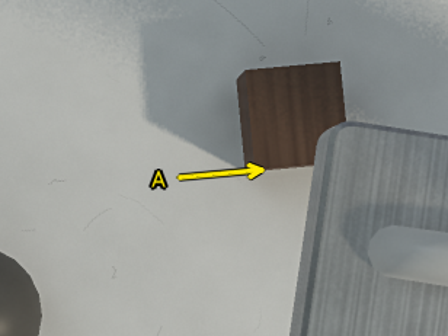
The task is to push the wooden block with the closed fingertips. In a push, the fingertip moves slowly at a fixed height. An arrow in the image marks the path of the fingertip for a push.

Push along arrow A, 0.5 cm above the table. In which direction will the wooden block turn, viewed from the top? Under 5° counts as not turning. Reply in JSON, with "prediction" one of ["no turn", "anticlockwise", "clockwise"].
{"prediction": "anticlockwise"}
